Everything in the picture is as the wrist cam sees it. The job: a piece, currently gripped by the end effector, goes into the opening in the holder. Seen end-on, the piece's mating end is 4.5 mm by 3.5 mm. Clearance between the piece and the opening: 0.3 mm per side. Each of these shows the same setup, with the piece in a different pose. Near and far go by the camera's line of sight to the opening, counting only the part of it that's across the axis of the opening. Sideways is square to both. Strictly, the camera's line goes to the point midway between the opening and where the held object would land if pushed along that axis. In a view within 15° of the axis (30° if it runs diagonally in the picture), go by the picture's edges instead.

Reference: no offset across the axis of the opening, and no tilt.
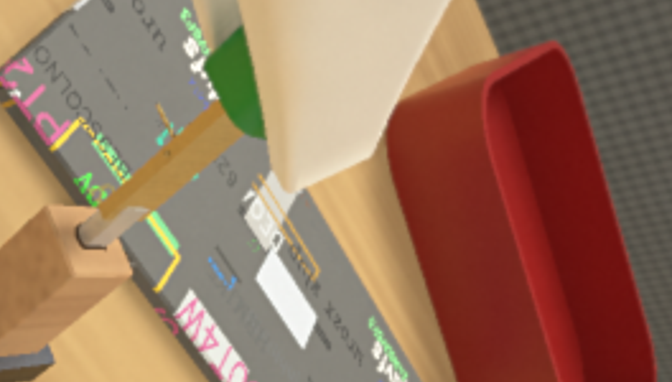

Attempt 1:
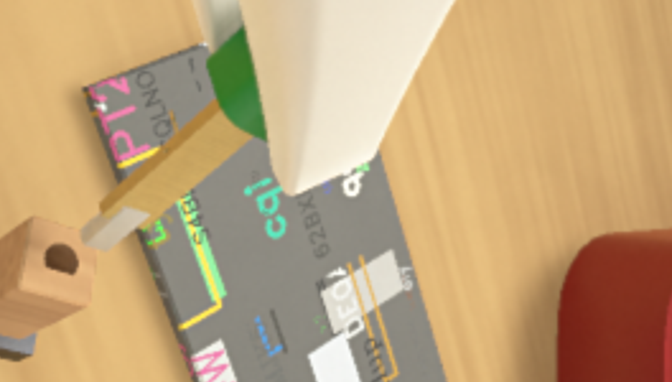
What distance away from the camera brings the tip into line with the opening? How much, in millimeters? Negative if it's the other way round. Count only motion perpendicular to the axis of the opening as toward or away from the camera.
0.1
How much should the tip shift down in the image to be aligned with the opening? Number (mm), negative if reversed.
0.1
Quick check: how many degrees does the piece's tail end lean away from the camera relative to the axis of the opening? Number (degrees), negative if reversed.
18
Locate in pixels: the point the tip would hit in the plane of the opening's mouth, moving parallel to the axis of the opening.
[60, 260]

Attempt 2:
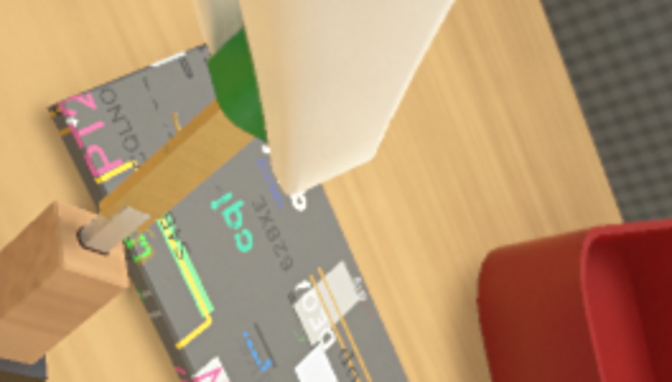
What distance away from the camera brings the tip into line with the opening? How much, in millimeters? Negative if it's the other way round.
0.0
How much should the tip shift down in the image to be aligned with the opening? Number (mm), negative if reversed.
0.0
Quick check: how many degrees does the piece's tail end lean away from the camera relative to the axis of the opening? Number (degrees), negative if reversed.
0
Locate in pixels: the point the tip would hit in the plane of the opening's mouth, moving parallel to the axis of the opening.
[93, 242]

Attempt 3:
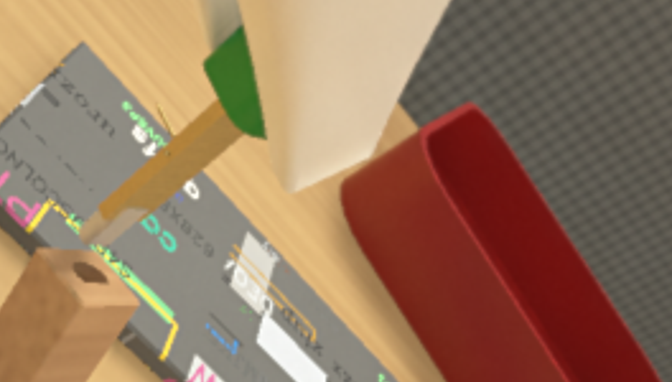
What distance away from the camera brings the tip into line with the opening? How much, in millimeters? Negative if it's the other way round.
-3.9
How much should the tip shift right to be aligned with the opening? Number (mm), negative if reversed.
2.3
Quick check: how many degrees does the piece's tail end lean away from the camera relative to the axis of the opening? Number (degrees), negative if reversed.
-14
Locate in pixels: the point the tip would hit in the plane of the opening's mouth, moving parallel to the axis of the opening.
[82, 253]
